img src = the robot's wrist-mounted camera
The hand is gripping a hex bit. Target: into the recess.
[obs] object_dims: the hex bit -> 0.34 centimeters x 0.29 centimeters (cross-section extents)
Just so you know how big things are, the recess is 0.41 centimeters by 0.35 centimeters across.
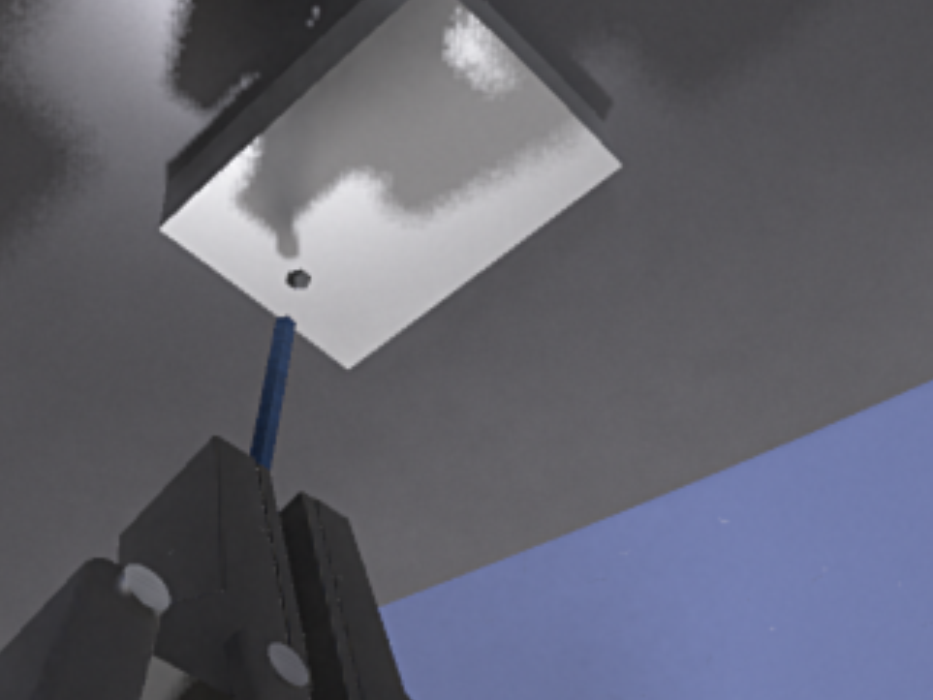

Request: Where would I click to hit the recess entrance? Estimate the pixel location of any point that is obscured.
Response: (298, 279)
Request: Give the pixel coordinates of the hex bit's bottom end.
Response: (285, 323)
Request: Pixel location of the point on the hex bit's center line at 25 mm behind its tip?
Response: (265, 434)
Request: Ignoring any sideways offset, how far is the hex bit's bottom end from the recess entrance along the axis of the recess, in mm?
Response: 12.6 mm
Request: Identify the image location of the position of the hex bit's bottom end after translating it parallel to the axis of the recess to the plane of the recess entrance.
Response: (286, 271)
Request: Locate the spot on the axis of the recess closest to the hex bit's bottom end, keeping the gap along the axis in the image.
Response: (297, 332)
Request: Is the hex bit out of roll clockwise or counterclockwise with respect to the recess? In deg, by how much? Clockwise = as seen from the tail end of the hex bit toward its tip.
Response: Can't tell exactly from this view: somewhere between 18 deg clockwise and 21 deg counterclockwise. I'd look again from closer, or from another side.
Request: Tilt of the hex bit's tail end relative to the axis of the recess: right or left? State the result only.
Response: left
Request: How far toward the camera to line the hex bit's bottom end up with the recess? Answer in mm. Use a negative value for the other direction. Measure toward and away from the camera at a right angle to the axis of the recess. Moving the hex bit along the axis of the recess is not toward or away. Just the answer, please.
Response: -1.6
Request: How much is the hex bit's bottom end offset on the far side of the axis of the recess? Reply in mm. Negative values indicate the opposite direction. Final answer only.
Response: -1.6
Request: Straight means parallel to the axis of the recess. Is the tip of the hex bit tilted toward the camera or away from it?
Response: away
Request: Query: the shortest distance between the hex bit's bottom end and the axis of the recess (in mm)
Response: 2.4 mm
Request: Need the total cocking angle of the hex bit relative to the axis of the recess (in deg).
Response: 7 deg
